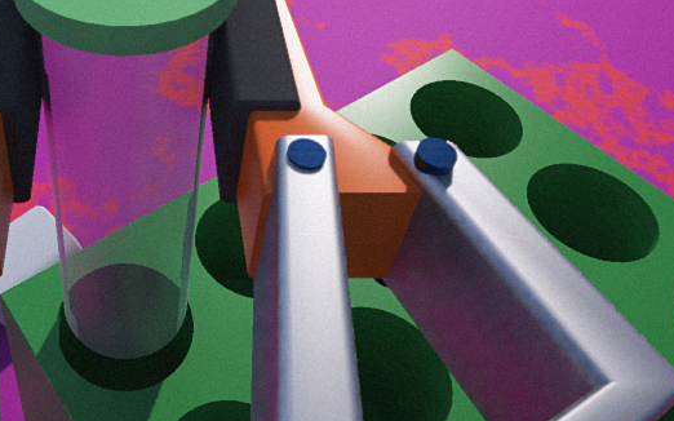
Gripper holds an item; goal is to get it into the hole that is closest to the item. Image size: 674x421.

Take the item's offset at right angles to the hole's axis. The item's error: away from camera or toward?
Away from the camera.
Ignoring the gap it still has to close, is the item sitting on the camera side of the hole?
No
